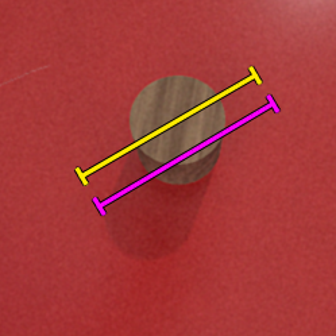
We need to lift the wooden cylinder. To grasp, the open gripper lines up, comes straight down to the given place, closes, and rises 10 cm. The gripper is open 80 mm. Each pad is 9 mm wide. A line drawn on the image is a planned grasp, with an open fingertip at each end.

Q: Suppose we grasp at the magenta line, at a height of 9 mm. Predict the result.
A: It's held firmly, and lifts cleanly.
